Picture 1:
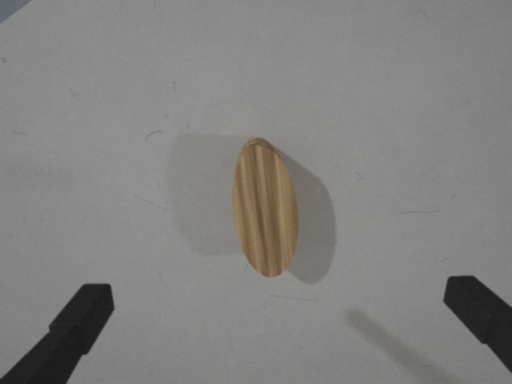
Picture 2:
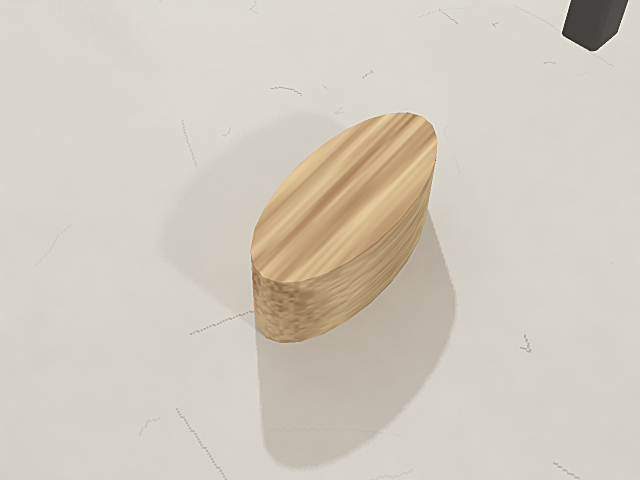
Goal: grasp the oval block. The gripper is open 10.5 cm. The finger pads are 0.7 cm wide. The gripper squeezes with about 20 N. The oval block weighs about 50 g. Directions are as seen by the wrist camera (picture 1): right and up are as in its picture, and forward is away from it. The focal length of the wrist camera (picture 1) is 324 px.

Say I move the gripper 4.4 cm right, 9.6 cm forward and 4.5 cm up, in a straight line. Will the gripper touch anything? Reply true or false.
true

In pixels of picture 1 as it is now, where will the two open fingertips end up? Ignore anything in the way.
[255, 171] and [425, 169]

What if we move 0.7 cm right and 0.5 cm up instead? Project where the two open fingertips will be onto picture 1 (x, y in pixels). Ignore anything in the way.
[134, 281] and [464, 274]

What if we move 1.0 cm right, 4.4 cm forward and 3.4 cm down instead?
[179, 339] and [410, 333]
